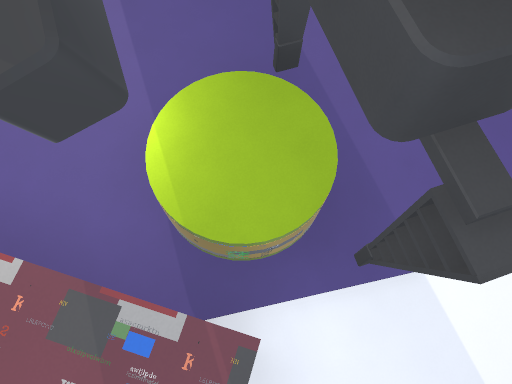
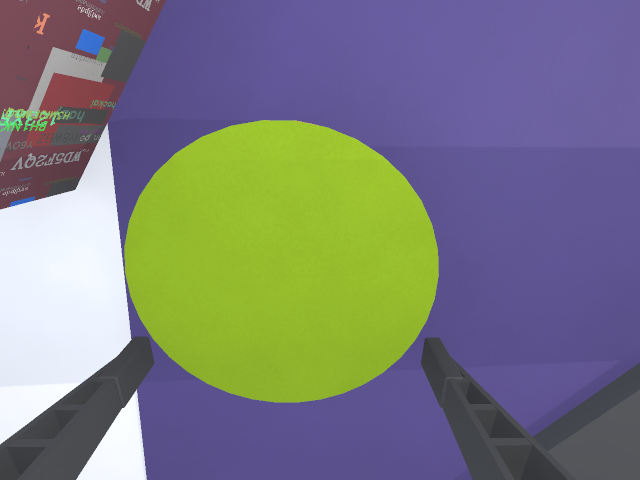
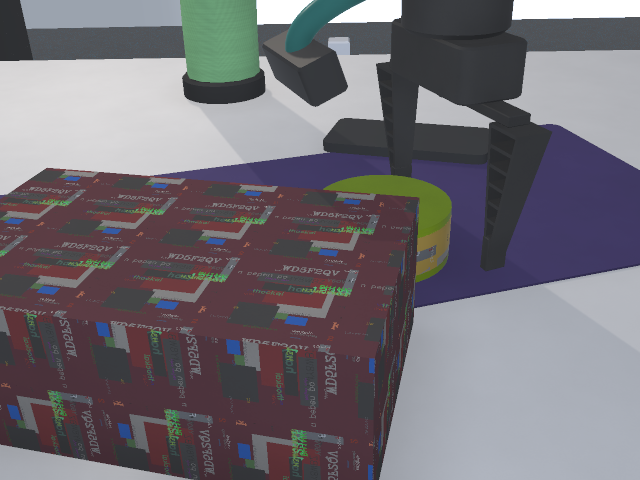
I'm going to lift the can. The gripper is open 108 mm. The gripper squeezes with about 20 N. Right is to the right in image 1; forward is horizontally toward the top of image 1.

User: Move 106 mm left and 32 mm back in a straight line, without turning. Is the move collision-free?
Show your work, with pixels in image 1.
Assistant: Path of the gripper's tip: (323, 152) to (109, 209)
Height above the table: 9 mm to 9 mm
After 58 mm, a finger hits the box at (241, 334).
Answer: No
